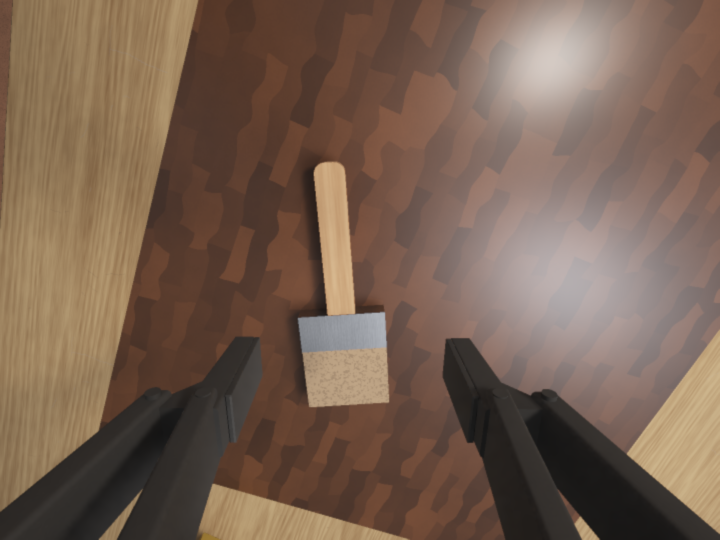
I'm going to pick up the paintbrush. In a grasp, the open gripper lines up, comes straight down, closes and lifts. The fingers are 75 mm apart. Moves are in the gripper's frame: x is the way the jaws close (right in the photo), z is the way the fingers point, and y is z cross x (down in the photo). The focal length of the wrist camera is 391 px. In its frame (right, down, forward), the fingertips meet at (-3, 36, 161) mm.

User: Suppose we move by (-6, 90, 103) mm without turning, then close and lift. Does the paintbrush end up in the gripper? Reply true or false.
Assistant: true

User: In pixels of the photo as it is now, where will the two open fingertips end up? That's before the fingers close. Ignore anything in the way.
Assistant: (293, 391) and (395, 391)

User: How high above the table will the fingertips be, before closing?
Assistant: 4 mm
